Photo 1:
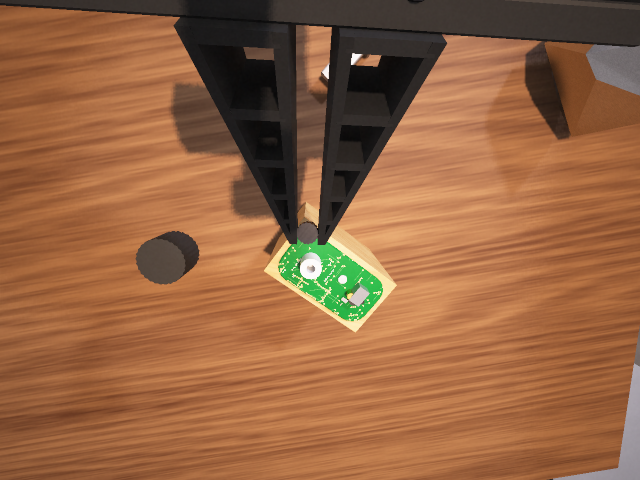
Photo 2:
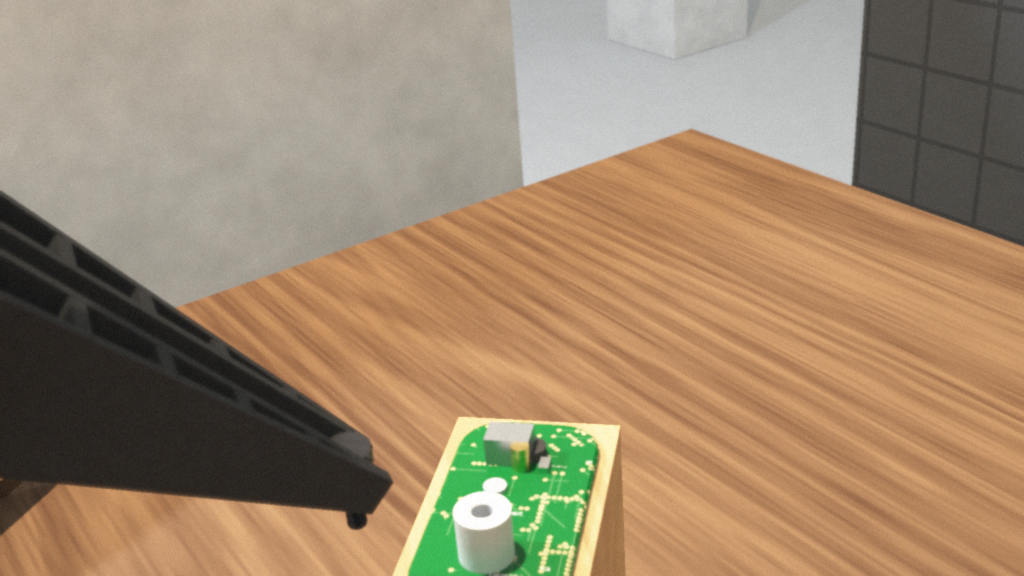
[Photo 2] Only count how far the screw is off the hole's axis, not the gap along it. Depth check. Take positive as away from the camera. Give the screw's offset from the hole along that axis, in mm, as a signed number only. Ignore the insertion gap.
-7
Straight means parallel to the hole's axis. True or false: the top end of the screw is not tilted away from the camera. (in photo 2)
True
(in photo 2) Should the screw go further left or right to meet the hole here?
right
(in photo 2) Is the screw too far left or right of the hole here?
left
